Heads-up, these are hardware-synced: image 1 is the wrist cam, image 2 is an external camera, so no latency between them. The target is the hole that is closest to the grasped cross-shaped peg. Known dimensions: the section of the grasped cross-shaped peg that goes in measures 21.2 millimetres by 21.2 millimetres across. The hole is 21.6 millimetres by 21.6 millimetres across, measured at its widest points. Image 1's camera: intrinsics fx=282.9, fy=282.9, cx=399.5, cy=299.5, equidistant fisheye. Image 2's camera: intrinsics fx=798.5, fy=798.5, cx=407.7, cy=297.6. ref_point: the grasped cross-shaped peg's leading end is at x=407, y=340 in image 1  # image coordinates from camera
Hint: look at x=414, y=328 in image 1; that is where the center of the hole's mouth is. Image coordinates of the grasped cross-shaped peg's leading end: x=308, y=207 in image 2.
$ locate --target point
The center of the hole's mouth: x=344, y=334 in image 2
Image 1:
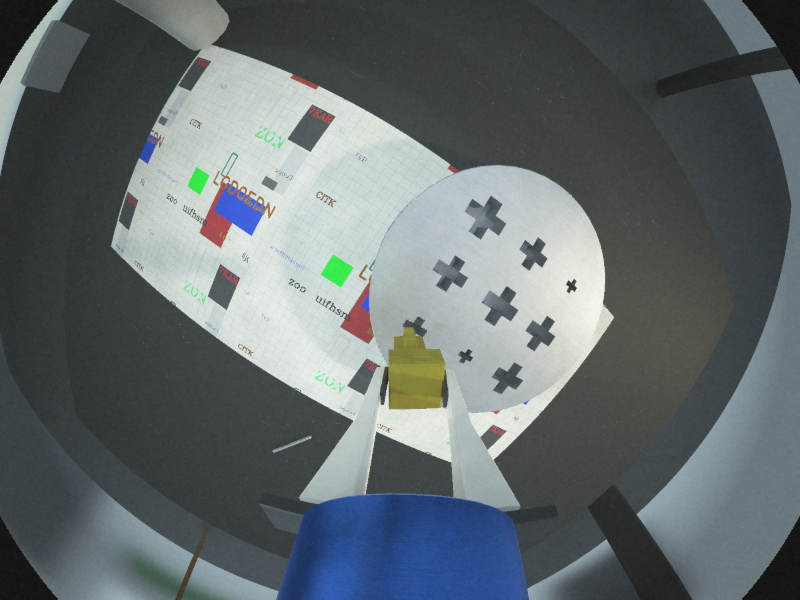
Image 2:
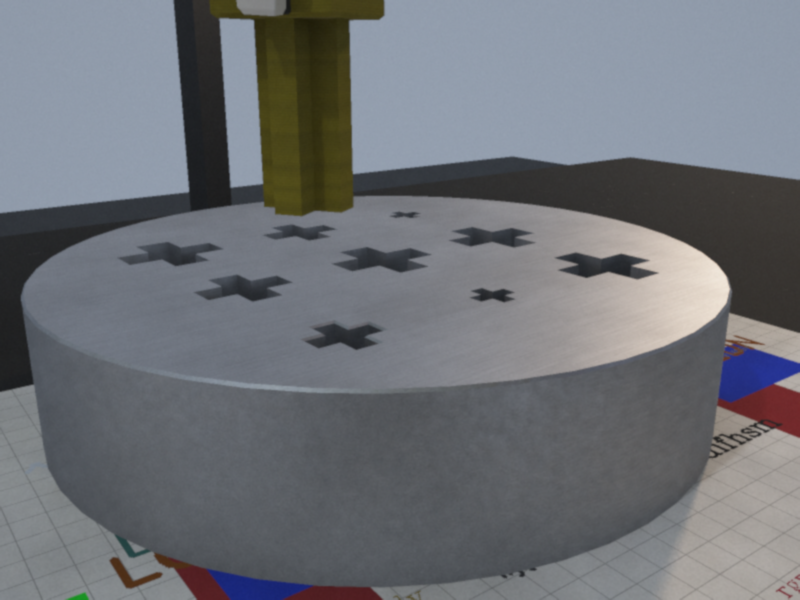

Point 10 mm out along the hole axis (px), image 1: x=416, y=333
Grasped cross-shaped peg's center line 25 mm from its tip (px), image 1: x=410, y=355
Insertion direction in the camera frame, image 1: [-0.05, -0.27, 0.96]
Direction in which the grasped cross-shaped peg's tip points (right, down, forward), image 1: [-0.04, -0.27, 0.96]
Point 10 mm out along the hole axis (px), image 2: x=344, y=299
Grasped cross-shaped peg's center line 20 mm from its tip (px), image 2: x=305, y=125
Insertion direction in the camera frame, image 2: [0.00, 0.95, 0.30]
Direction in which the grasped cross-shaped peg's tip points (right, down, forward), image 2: [0.00, 0.95, 0.31]
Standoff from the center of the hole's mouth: 36 mm
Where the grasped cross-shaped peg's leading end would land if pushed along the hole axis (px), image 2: x=313, y=343
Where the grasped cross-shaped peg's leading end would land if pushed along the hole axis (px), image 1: x=404, y=323

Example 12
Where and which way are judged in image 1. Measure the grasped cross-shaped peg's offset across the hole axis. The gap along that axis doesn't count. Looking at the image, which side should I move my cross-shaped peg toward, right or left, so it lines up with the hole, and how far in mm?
Right, 8 mm

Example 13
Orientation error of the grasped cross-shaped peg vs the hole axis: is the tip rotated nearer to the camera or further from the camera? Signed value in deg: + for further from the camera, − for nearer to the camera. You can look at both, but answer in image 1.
0

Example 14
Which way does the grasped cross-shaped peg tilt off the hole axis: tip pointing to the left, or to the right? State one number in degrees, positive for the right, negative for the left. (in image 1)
0

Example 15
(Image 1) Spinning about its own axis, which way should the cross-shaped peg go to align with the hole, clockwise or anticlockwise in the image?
It should go clockwise.

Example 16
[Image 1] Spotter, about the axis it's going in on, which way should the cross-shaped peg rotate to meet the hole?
Clockwise

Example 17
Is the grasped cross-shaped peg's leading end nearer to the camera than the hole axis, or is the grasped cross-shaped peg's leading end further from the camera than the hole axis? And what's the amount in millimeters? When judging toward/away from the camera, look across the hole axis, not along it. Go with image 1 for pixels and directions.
7 mm nearer
